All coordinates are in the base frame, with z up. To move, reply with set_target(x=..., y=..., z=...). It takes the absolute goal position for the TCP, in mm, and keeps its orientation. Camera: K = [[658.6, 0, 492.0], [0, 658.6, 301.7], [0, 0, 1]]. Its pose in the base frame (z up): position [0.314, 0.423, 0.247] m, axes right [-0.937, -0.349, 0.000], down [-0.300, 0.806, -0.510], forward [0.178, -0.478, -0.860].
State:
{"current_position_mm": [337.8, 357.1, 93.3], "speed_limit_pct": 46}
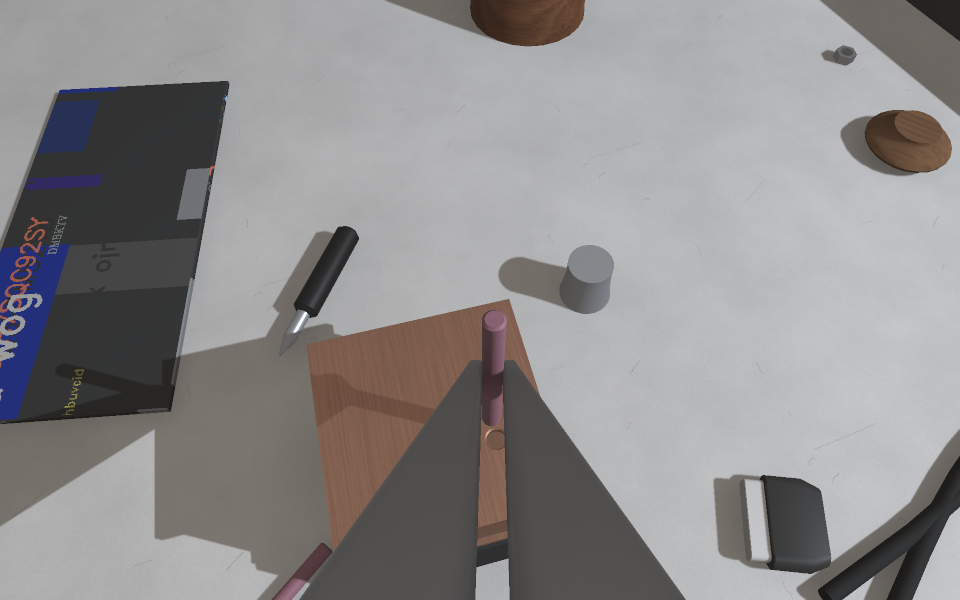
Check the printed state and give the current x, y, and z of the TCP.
[337.8, 357.1, 93.3]

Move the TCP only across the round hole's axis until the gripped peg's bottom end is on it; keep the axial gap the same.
set_target(x=335.6, y=358.5, z=93.3)

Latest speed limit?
46%

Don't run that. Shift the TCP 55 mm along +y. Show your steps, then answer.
Now at [337.8, 357.1, 93.3]
Move by [0.0, 55.0, 0.0]
x: 337.8 + 0.0 = 337.8
y: 357.1 + 55.0 = 412.1
z: 93.3 + 0.0 = 93.3
Answer: set_target(x=337.8, y=412.1, z=93.3)
